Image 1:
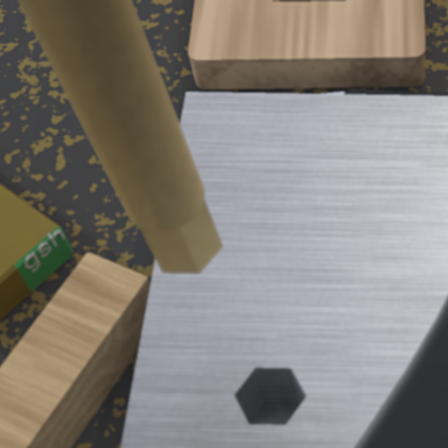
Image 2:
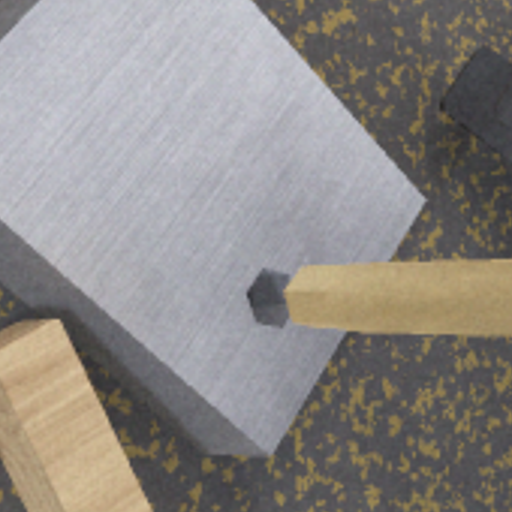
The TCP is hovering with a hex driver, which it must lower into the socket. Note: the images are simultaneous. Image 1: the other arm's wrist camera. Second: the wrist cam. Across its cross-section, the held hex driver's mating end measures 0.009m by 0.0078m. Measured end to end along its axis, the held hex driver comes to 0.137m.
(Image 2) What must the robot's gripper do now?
Tilt the hex driver's rear end 3 degrees up in the image and 2 degrees away from the camera, pivoting on its tip. Move the hex driver 11.4 mm away from the camera. Then push it straight in.

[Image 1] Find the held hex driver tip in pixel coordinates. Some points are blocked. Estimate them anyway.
(187, 248)

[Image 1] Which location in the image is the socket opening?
(270, 395)

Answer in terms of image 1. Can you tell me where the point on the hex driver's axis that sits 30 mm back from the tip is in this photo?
(109, 73)

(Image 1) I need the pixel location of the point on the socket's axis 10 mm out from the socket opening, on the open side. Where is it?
(261, 361)

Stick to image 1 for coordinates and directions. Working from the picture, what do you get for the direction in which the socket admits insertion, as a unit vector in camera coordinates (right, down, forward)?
[0.01, 0.52, 0.86]

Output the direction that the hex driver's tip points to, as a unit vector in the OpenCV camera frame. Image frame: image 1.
[0.07, 0.51, 0.86]

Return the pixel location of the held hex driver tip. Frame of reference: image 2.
(308, 297)

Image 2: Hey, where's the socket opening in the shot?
(272, 298)

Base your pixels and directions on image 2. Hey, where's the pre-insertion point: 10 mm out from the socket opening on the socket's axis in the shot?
(313, 294)

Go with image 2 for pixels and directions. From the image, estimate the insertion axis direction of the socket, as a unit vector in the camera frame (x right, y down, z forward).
[-0.77, 0.10, 0.63]

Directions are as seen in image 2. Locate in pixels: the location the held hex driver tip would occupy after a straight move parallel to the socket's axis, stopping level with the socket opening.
(209, 305)

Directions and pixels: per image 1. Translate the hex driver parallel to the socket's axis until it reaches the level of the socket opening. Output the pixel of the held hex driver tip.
(218, 342)
